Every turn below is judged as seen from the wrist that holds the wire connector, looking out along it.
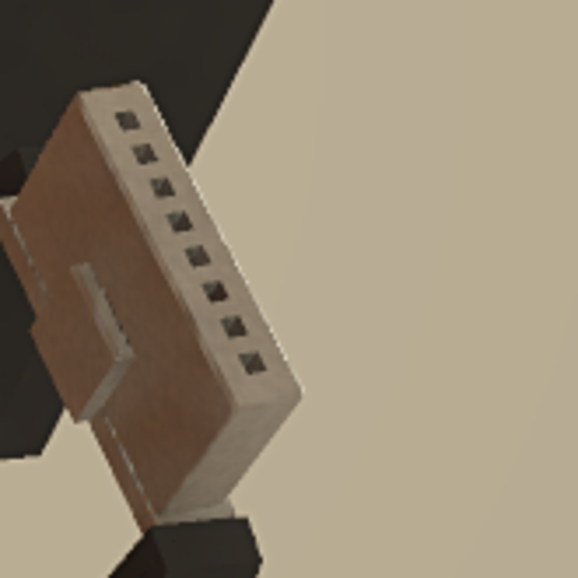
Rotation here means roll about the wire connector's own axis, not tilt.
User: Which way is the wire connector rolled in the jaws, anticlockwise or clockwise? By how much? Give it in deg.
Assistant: 7° clockwise
